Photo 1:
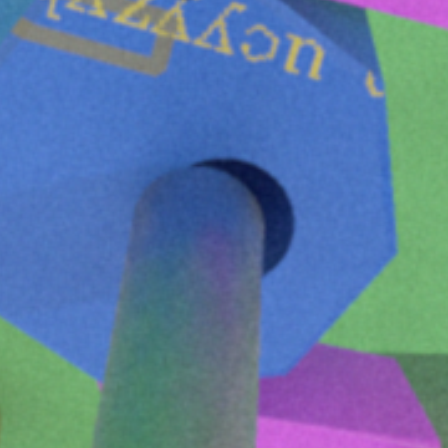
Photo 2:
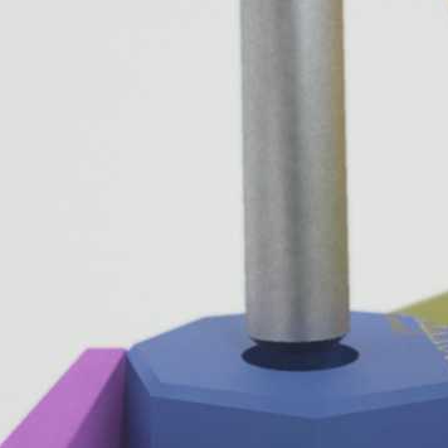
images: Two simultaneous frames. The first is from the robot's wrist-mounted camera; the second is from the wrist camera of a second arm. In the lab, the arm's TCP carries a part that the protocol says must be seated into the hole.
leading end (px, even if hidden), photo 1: [198, 220]
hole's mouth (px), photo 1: [224, 223]
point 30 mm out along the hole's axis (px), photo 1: [228, 351]
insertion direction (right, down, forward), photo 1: [-0.10, -0.51, 0.85]
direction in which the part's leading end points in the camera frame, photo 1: [-0.05, -0.52, 0.85]
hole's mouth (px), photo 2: [300, 354]
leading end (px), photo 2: [298, 345]
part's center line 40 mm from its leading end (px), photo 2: [292, 44]
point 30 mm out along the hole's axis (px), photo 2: [299, 119]
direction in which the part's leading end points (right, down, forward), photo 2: [0.02, 1.00, -0.02]
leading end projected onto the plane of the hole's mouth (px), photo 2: [298, 348]
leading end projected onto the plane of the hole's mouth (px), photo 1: [198, 219]
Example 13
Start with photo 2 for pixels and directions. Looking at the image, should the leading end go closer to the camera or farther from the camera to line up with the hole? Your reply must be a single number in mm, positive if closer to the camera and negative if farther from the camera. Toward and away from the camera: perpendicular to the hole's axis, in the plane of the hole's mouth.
2.8
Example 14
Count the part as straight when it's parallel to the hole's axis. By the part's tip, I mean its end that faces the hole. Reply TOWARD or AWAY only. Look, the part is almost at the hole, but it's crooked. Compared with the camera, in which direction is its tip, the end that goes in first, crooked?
TOWARD
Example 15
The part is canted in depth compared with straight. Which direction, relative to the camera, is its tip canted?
Toward the camera
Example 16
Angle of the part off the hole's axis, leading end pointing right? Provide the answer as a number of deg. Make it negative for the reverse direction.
1
